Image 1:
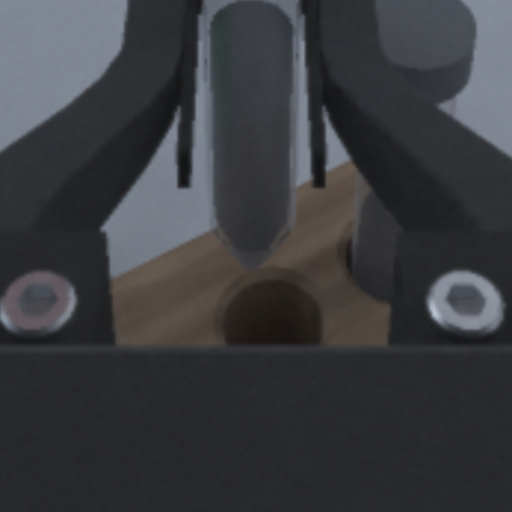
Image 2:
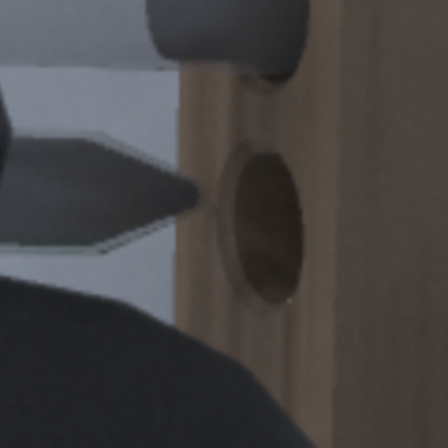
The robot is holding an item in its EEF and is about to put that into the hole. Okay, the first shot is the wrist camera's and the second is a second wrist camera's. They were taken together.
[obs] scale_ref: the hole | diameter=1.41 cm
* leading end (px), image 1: [251, 260]
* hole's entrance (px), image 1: [273, 320]
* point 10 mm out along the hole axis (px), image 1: [274, 277]
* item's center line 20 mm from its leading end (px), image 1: [251, 171]
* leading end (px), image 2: [200, 194]
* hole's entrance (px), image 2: [257, 226]
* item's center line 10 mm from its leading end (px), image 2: [104, 192]
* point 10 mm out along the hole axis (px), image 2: [156, 224]
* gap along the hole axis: 1.5 mm
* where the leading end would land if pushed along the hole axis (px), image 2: [214, 194]
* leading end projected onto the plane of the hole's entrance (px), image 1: [251, 267]
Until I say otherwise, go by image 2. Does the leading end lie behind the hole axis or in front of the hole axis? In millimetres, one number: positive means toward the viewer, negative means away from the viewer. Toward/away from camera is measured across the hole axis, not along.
-8.2
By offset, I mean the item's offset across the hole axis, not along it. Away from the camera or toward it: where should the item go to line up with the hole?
Toward it
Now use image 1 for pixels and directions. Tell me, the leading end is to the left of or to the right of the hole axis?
left
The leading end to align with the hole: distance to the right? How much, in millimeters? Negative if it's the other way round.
3.1
